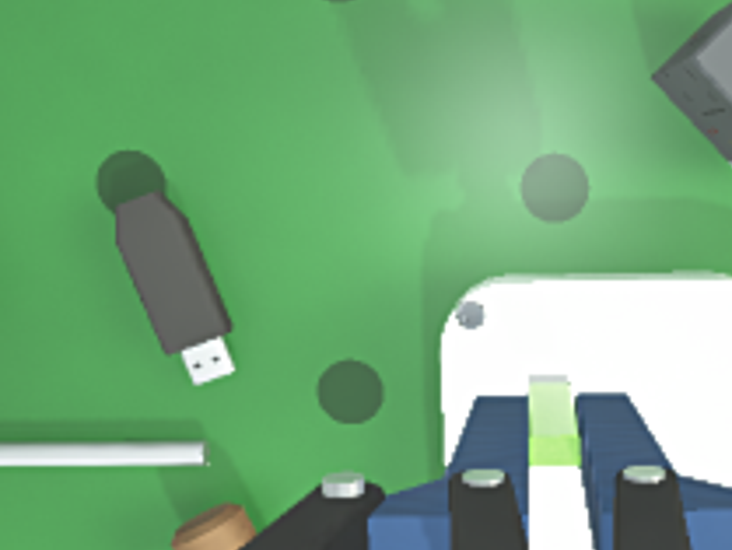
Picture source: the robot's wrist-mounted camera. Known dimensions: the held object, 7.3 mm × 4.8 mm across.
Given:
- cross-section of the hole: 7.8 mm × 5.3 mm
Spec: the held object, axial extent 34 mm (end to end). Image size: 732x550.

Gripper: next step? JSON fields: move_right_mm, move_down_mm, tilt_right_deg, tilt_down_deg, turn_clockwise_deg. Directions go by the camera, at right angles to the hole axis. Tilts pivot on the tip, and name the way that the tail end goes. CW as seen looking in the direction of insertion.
{"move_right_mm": 0.0, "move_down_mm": -0.2, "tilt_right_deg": 0, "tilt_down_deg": 0, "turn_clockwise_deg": 0}
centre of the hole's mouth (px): (548, 386)
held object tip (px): (549, 397)
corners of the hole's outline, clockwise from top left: (526, 372), (569, 372), (570, 400), (527, 401)
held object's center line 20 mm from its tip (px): (552, 426)
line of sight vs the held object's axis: 13°
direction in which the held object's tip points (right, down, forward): [-0.03, -0.21, 0.98]

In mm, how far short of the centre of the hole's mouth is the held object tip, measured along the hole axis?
Unclear from nearly end-on: roughly 0 to 11 mm. A look from the side would help.
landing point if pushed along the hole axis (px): (548, 387)
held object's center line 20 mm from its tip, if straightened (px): (552, 426)
